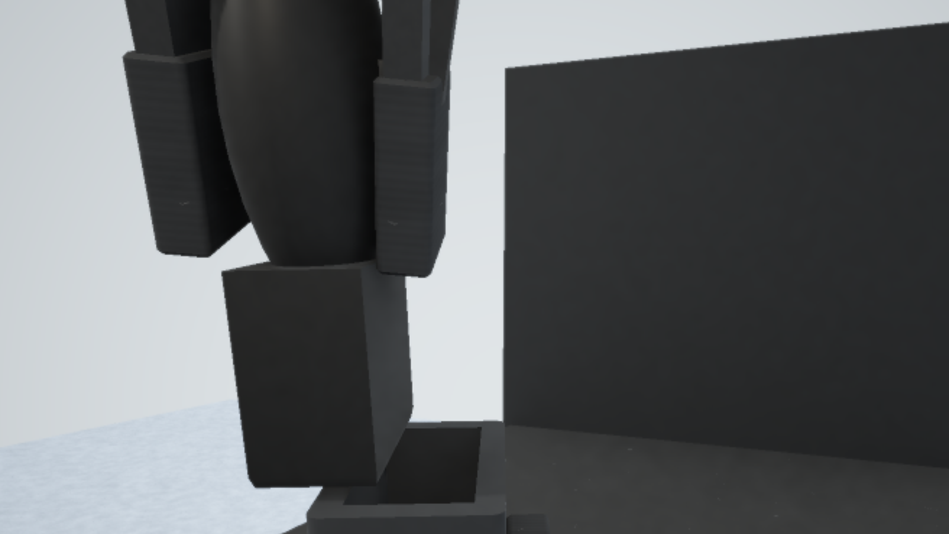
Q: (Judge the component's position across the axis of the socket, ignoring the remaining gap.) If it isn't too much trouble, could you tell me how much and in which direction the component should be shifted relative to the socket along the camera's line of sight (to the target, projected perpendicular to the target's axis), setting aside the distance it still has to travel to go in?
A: 2.6 mm toward the camera
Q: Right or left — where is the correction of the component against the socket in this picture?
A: Right
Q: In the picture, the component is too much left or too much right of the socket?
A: Too much left
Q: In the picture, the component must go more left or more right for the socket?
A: More right
